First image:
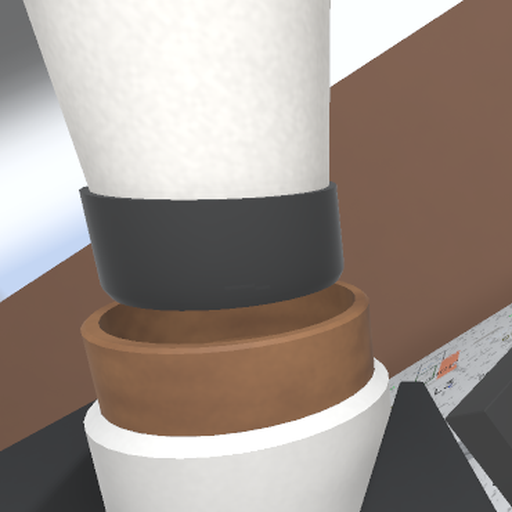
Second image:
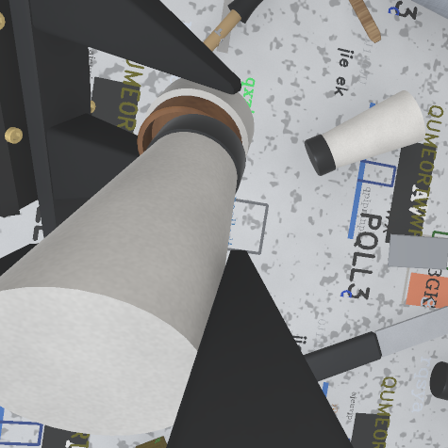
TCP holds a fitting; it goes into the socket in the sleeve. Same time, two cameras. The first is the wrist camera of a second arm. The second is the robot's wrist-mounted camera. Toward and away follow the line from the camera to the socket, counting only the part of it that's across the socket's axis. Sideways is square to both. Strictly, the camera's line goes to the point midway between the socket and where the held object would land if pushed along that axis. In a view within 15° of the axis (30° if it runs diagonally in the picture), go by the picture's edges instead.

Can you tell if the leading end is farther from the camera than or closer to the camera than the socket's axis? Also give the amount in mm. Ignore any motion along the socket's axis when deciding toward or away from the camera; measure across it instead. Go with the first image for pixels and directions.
Farther, 4.6 mm
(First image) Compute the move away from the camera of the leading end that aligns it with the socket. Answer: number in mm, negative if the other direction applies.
-4.6
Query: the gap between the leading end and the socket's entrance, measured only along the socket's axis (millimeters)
1.6 mm
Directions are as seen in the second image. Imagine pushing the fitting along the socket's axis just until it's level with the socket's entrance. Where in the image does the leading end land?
[204, 151]
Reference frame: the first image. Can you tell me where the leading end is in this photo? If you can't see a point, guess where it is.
[233, 281]
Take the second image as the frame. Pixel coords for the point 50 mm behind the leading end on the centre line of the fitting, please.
[136, 278]
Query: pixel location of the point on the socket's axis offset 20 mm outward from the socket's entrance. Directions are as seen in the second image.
[165, 190]
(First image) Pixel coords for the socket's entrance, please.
[237, 305]
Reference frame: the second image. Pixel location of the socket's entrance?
[188, 153]
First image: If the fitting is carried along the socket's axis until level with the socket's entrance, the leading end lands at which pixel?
[235, 294]
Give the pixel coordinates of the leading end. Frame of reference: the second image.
[202, 153]
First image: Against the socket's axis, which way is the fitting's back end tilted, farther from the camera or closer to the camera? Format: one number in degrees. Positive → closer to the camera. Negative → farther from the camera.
0
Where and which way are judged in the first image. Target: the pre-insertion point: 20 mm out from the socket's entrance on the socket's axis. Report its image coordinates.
[206, 109]
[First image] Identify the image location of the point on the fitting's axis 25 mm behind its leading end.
[195, 40]
